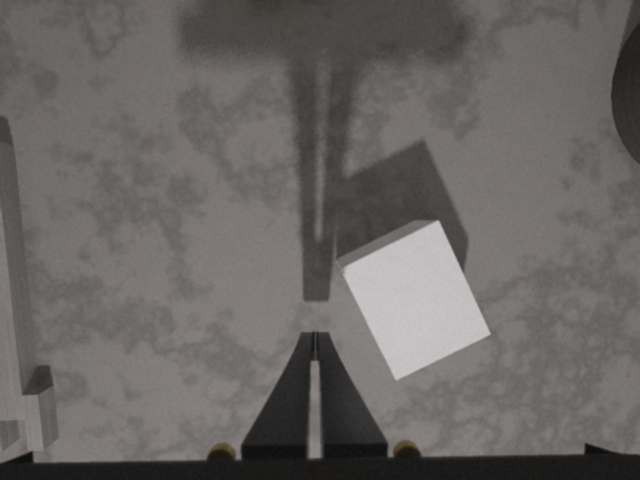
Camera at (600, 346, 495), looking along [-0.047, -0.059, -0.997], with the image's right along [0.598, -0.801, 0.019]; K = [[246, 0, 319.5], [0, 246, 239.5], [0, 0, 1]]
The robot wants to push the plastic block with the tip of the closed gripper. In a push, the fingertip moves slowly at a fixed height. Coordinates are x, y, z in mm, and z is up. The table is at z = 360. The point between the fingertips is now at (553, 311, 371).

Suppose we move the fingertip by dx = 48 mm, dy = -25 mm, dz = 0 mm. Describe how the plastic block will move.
It slides along with almost no turn.
